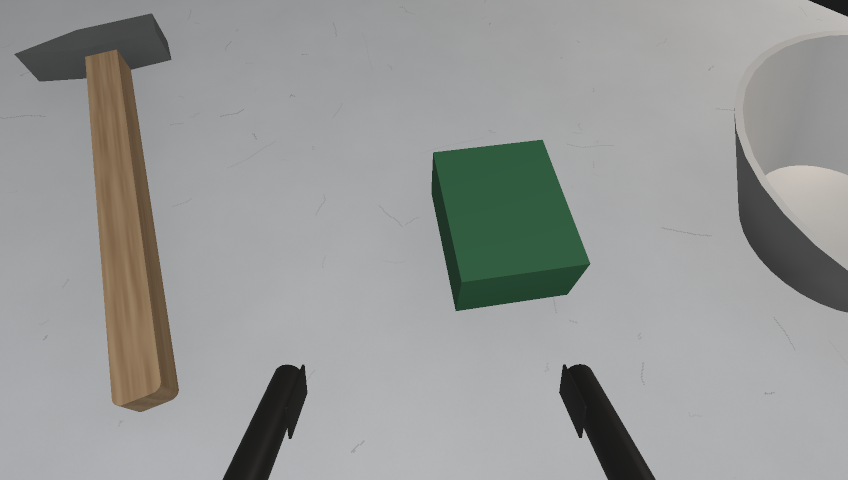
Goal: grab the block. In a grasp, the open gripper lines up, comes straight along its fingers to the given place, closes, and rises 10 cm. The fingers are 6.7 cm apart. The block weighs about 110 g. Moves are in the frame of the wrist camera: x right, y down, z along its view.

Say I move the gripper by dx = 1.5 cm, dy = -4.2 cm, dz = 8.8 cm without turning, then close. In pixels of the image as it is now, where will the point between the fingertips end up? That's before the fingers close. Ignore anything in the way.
[462, 227]

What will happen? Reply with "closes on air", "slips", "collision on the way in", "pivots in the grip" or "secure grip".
collision on the way in

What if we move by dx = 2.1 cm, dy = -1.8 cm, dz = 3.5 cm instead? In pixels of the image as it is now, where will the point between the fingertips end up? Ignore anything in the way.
[493, 295]

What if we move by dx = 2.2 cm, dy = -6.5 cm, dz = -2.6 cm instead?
[544, 100]

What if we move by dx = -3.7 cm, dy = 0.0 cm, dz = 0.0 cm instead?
[293, 378]

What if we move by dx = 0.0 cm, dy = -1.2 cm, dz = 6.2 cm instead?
[430, 301]

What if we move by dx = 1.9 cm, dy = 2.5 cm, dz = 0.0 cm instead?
[505, 473]

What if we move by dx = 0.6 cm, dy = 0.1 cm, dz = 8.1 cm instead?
[443, 324]
